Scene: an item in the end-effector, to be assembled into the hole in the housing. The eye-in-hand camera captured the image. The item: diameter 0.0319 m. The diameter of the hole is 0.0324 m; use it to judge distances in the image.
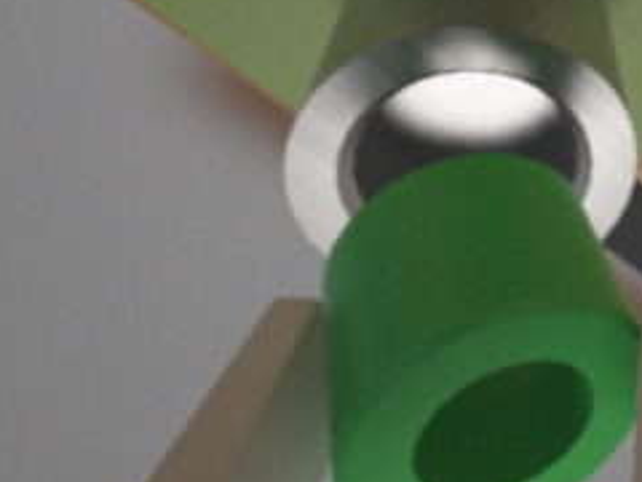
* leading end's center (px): (463, 261)
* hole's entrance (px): (468, 175)
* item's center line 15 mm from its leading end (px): (488, 359)
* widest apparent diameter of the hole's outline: 229 px
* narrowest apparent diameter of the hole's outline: 176 px
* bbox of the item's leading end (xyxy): [322, 153, 585, 361]
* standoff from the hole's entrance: 19 mm
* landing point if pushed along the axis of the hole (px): (470, 163)
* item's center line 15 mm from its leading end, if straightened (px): (455, 367)
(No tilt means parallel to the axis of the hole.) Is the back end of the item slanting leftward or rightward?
It slants rightward.
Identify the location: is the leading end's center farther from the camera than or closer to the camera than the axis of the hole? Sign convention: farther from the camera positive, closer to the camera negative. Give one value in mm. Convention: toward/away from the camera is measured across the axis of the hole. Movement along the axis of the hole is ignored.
-2
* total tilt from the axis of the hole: 13°
